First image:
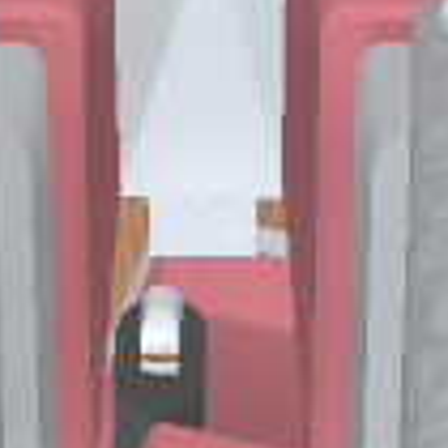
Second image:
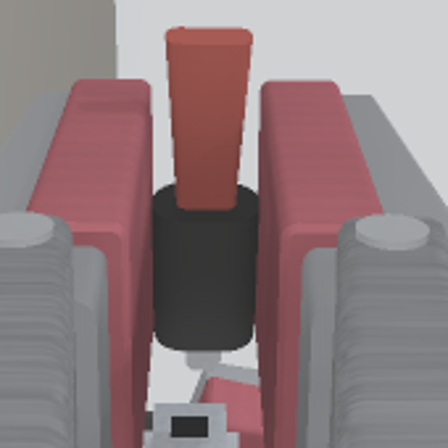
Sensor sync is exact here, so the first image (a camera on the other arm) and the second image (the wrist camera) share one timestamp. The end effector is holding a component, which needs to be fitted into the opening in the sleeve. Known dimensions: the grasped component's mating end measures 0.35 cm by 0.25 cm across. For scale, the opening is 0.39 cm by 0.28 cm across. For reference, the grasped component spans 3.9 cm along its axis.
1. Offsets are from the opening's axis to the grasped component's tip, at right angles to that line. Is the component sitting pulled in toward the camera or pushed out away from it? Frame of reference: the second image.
Pushed out away from the camera, 2.8 mm.

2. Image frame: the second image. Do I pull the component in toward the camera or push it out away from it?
Pull it in toward the camera, 2.8 mm.

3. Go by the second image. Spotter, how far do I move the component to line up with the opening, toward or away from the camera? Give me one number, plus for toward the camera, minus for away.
+2.8 mm

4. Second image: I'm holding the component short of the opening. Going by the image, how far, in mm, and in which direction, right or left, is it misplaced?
1.4 mm, right

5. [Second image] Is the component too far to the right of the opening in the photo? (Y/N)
Y

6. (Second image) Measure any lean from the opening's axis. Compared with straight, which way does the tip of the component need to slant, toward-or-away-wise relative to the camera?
Away from the camera

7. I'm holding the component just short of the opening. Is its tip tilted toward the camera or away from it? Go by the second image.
Toward the camera.
